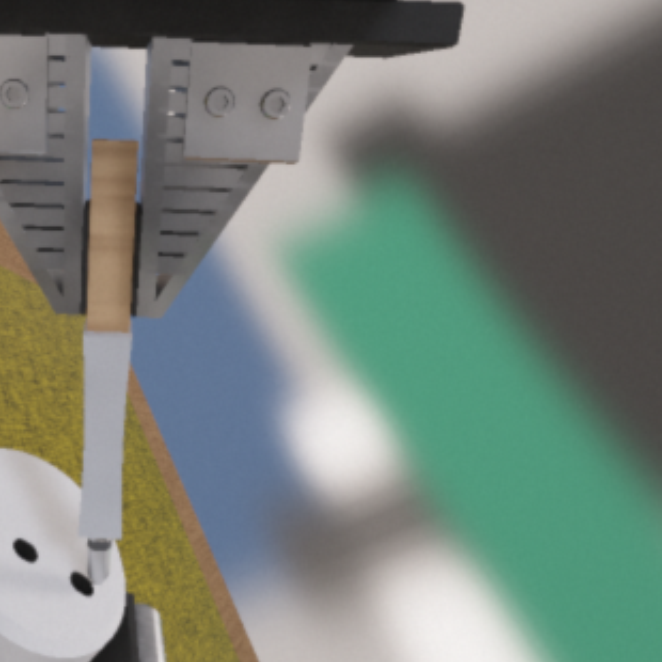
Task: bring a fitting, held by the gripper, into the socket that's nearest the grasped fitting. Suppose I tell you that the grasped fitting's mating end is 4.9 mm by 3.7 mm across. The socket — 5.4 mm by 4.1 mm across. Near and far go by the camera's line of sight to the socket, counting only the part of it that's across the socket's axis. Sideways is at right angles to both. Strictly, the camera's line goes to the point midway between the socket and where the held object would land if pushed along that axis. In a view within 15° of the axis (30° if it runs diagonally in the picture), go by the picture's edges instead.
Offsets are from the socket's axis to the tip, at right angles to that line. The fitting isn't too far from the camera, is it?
Yes, it is.
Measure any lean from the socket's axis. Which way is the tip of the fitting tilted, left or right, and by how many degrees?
Right, 29 degrees
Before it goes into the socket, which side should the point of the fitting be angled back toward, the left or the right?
It should be angled back toward the left.
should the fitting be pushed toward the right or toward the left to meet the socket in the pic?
toward the left
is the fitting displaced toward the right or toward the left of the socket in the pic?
toward the right
